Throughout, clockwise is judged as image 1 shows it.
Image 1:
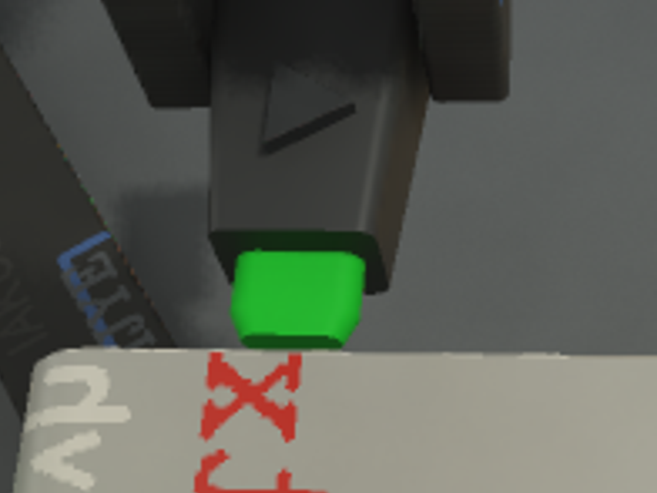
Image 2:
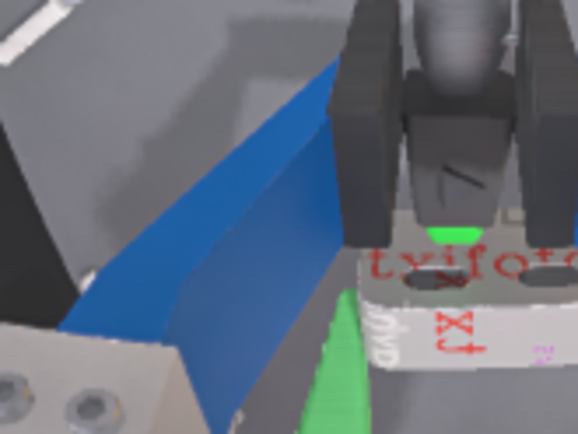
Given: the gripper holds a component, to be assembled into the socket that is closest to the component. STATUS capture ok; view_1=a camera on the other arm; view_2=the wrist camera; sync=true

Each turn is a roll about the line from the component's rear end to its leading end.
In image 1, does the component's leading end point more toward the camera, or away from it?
toward
